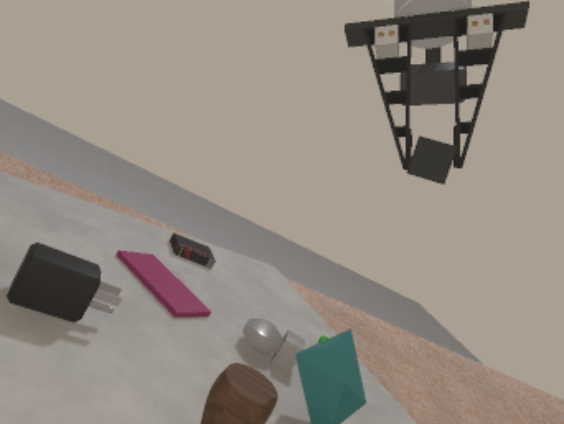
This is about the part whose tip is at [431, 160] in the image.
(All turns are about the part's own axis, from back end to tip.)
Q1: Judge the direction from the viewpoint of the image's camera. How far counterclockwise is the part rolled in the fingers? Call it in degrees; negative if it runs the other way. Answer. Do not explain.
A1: -19
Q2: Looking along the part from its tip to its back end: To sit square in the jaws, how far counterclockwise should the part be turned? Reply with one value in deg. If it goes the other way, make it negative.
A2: 19
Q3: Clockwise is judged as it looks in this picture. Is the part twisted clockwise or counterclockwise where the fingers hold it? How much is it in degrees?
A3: Clockwise, 19 degrees
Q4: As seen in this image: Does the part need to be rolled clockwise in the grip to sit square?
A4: No
